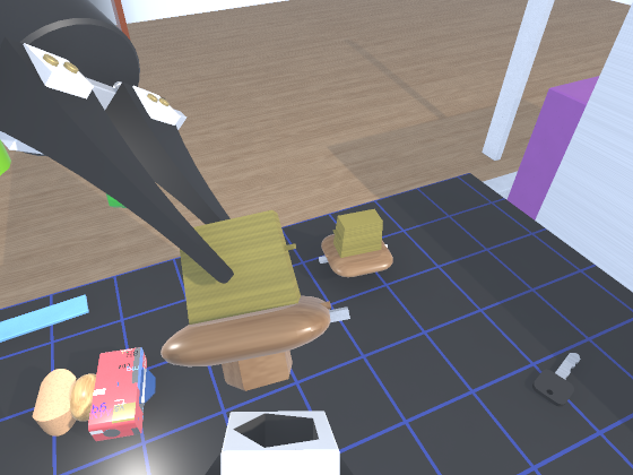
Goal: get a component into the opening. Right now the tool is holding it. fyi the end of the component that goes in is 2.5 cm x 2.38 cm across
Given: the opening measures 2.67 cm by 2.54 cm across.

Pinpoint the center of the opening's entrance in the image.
[278, 428]
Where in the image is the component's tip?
[261, 377]
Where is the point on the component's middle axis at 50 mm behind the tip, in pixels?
[232, 237]
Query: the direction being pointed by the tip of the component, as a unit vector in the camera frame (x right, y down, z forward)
[0.21, 0.98, -0.03]
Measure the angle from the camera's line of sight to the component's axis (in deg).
75.0 degrees
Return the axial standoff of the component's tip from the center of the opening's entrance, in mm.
10.1 mm
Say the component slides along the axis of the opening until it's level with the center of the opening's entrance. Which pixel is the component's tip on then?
[261, 407]
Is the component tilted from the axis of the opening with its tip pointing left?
no
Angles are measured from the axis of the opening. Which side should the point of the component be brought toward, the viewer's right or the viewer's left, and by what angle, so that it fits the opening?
The viewer's left, 11.9°
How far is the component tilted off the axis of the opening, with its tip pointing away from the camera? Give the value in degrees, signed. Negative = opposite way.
+0.3
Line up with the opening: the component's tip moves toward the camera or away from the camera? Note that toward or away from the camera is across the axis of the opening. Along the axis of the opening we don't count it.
toward
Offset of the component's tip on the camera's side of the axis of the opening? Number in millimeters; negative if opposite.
-19.2
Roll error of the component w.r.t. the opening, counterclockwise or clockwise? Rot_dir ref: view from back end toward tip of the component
clockwise
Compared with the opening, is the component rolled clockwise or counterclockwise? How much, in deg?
clockwise, 7.5 degrees
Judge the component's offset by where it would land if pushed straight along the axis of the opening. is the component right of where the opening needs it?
no
